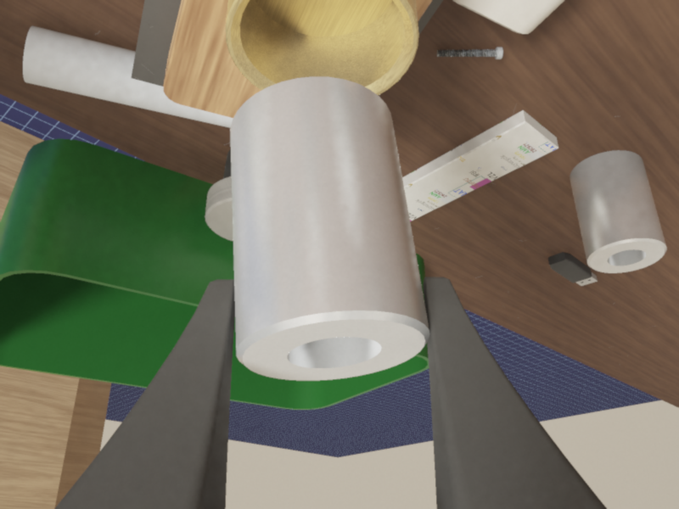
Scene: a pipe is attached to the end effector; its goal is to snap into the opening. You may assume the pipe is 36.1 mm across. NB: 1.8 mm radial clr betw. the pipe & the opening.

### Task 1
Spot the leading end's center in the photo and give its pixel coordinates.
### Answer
(312, 134)
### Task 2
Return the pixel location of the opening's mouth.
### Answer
(322, 45)
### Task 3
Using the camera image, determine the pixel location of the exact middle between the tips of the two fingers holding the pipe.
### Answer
(329, 282)
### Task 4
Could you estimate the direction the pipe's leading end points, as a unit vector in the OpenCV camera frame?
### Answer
[-0.10, -0.89, 0.45]
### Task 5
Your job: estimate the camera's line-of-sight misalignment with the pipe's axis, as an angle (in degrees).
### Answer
52
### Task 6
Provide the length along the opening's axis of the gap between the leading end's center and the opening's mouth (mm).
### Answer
26
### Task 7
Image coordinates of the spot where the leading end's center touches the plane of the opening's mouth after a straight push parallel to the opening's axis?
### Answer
(313, 47)
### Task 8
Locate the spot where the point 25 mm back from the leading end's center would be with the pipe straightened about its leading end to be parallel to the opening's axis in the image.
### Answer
(310, 232)
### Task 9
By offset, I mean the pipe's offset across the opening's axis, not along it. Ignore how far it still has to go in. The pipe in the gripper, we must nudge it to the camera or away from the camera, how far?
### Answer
To the camera, 1 mm.
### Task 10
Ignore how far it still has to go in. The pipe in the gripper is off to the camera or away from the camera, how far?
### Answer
Away from the camera, 1 mm.
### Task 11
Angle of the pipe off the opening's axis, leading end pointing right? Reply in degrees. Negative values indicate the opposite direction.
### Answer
-6
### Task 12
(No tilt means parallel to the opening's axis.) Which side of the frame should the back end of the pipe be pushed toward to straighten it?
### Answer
Left
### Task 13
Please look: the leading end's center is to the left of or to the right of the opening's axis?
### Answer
Left
